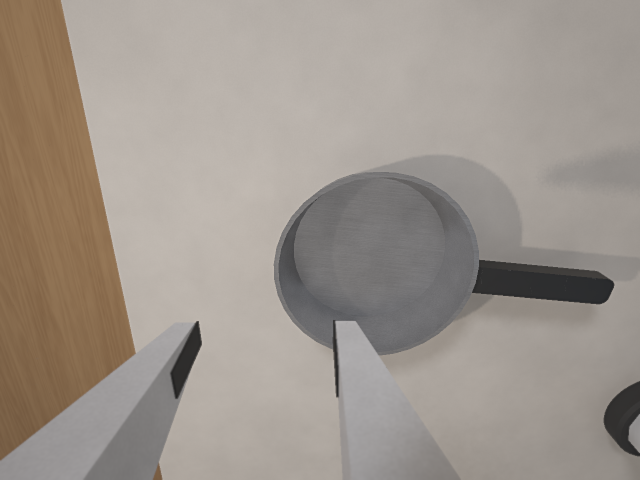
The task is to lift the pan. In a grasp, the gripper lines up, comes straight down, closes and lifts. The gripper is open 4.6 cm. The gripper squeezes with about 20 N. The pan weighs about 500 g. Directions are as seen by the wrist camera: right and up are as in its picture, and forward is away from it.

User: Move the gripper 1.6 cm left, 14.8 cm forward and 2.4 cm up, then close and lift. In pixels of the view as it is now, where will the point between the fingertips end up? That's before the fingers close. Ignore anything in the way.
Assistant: (273, 250)

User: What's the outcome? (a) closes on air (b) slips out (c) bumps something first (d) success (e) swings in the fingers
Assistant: e

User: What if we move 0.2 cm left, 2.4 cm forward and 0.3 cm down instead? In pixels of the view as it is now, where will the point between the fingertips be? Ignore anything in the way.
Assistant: (269, 325)

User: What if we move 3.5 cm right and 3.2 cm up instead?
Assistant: (366, 239)
